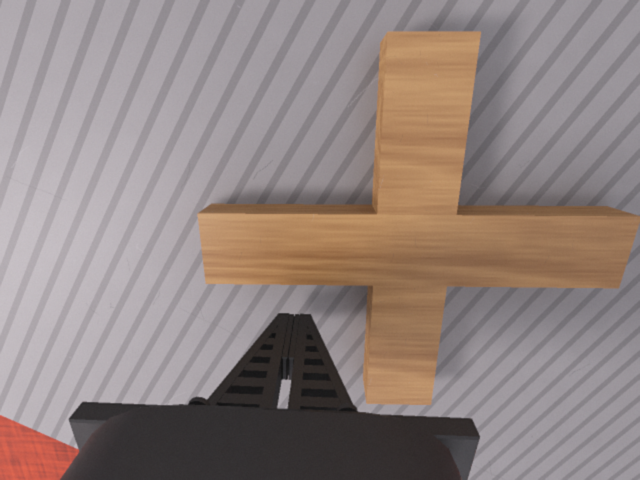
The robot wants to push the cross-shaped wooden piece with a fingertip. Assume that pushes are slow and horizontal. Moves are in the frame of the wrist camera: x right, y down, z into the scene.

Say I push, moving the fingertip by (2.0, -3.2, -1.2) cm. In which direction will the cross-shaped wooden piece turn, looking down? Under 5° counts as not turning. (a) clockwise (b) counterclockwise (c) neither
a

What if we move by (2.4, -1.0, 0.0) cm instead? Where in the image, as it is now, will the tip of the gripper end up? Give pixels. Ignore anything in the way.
(354, 299)
